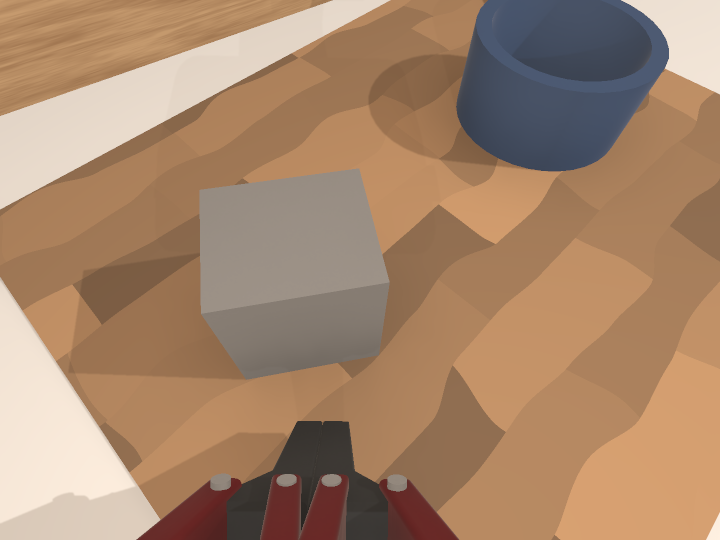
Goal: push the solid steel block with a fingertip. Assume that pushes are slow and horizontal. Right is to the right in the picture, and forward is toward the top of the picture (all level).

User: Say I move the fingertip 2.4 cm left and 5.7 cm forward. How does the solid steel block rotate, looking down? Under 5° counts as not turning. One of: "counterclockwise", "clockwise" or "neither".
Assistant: clockwise

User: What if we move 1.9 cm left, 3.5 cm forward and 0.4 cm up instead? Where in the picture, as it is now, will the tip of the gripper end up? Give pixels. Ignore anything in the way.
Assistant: (272, 344)
